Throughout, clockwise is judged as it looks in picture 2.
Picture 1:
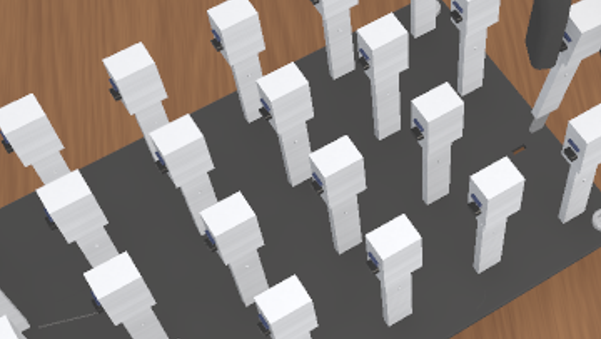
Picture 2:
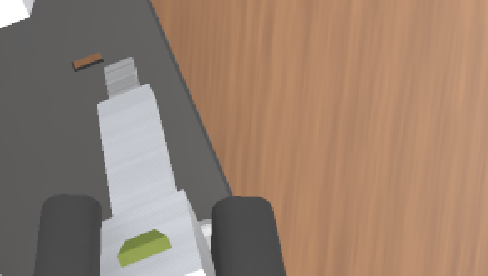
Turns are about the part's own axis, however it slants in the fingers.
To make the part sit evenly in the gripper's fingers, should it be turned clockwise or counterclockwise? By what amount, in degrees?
Clockwise, 23°

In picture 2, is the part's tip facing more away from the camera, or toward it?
Away

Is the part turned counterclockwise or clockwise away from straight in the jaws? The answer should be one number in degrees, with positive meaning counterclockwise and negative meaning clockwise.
23
